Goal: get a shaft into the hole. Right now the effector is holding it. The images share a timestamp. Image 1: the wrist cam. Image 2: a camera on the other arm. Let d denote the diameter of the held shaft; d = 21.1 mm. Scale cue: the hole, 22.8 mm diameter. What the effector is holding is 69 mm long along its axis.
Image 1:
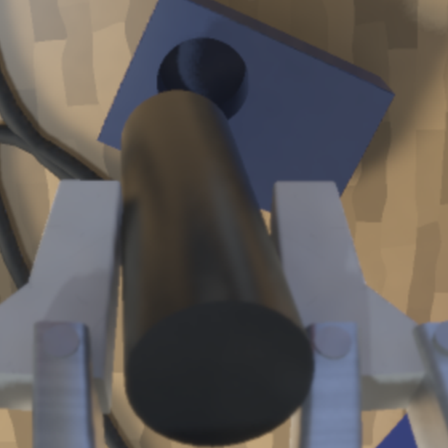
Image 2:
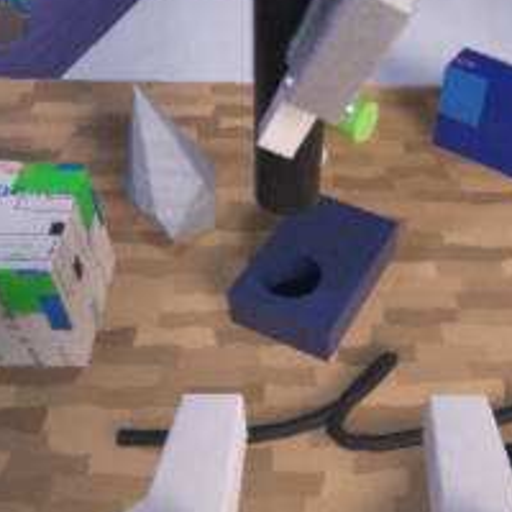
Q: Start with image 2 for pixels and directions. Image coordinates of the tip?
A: (286, 194)
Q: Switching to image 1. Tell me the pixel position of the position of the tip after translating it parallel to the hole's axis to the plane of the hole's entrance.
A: (181, 82)
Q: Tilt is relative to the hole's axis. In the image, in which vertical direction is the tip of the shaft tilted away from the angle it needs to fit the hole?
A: Up
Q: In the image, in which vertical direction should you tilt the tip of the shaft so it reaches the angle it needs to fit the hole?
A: Down
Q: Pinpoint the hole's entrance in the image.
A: (203, 83)
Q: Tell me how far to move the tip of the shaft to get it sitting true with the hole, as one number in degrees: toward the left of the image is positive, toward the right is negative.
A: -5°
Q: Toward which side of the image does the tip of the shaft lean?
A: Left
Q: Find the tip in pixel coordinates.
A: (176, 143)
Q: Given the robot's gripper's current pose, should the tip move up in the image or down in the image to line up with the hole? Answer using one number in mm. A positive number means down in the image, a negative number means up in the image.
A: +0.2
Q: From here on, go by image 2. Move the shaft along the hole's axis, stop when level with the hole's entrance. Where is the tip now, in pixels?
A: (290, 285)
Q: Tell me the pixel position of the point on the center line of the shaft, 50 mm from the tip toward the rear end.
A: (291, 47)
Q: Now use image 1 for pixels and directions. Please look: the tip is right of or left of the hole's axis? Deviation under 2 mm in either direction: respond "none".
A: left
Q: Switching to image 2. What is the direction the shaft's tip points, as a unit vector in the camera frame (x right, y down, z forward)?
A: [-0.10, 0.69, 0.72]
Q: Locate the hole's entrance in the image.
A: (291, 275)
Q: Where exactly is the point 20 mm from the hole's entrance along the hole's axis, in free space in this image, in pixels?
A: (290, 237)
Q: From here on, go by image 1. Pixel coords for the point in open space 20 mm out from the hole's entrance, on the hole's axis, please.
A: (203, 106)
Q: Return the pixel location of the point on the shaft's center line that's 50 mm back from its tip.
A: (202, 286)
